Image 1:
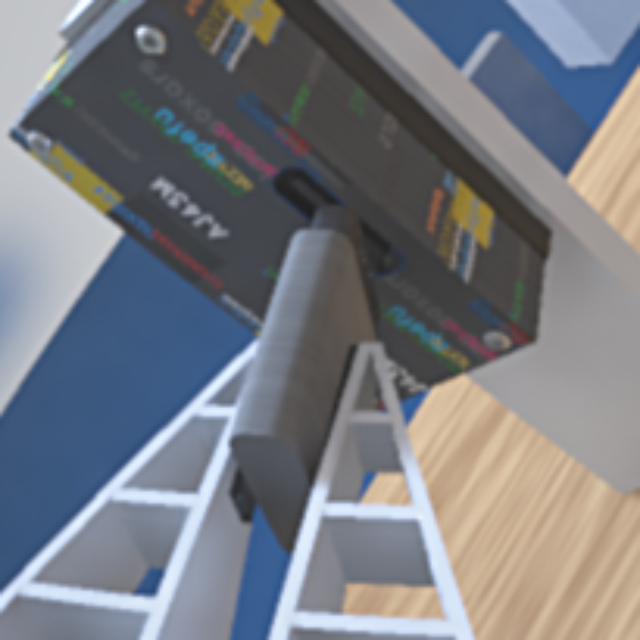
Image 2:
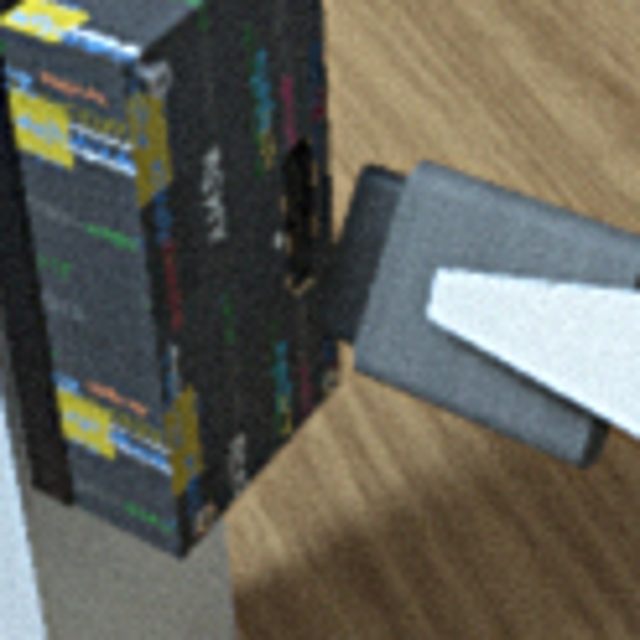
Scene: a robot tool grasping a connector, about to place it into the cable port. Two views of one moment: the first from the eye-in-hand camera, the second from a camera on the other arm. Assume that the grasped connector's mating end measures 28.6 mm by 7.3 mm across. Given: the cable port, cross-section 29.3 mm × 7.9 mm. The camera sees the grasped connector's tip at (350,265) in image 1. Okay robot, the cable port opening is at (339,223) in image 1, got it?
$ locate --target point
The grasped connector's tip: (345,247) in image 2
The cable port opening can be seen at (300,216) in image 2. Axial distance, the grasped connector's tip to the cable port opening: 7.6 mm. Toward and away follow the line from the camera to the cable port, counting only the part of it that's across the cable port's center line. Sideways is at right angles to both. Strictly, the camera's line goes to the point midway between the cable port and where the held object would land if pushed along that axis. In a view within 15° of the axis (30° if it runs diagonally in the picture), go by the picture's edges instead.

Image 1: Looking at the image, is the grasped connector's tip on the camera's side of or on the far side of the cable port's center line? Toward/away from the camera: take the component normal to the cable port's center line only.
far side

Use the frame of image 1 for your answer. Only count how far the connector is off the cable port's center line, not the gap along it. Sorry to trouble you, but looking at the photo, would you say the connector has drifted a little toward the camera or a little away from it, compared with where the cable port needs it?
away

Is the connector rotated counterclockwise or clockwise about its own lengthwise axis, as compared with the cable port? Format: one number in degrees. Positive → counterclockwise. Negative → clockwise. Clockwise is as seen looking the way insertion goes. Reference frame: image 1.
-35.6

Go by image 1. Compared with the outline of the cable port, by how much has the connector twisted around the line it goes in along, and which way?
Clockwise, 35.6°.

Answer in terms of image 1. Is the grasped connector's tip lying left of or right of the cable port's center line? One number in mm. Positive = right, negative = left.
+3.9
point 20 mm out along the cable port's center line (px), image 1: (313,308)
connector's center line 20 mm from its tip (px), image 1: (325,355)
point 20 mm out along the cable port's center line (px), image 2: (408,258)
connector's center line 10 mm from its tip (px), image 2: (399,268)
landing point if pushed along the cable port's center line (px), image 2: (305,231)
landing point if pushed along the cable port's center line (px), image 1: (358,234)

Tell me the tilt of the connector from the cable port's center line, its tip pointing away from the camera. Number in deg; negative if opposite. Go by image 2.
0.0

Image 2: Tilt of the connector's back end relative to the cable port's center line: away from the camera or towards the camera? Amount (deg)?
0.0°
